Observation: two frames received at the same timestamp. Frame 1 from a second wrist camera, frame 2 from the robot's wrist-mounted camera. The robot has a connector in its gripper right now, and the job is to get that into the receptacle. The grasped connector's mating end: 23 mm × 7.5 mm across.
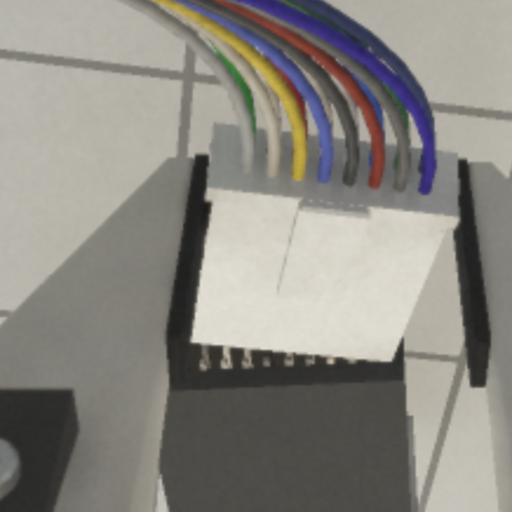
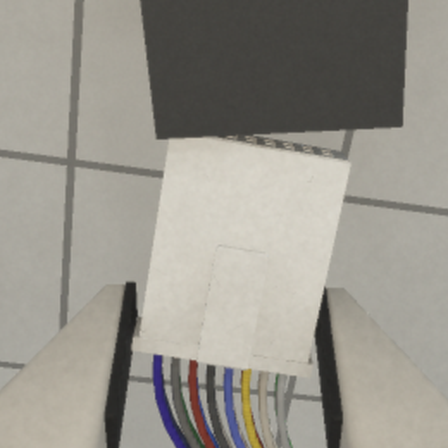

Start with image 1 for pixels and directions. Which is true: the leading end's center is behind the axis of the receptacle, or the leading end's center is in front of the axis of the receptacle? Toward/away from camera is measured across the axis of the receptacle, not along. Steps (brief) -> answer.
Image 1: leading end at (292, 325), receptacle at (276, 341)
Image 2: leading end at (260, 140), receptacle at (277, 109)
Let g be the gap along the axis, d the offset away from image 1's camera, and s the offset to the right in image 1
s ≈ 2.1 mm
In image 1 it looks 1.6 mm out along the axis: 0.72 g + 0.69 d - 0.01 s = 1.6
In image 2 it looks 3.8 mm out along the axis: 0.92 g - 0.39 d - 0.04 s = 3.8
Solving: g = 3.6 mm, d = -1.4 mm
=> in front
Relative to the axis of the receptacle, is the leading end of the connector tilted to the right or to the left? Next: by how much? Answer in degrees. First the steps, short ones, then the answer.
Leading end at (292, 325)
20 mm back along its center line: (320, 227)
If it were straight, that would be at (277, 187)
The difference has a component of 37.4 px to the right
At about 9.57 px/mm, that's 37.4 / 9.57 = 3.9 mm
Its rear end leans asin(3.9 / 20) = 11° that way, so its leading end points to the left
=> 11° left
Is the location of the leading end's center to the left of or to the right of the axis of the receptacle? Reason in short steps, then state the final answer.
Leading end at (292, 325), receptacle at (276, 341)
Gap along the axis ≈ 3.7 mm
Pushed straight in, it lands at (295, 348)
Its miss has a component of 18.2 px to the right
Scale that way ≈ 8.54 px/mm
Offset = 18.2 / 8.54 = 2.1 mm
=> right
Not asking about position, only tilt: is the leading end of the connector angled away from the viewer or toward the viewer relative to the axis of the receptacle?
away
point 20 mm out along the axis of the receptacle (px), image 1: (259, 208)
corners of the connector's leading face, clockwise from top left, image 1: (195, 287), (390, 307), (390, 363), (190, 343)
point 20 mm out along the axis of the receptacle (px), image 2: (282, 244)
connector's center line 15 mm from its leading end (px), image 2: (240, 251)
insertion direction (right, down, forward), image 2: [-0.05, -0.82, -0.57]
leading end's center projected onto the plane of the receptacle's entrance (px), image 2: (259, 114)
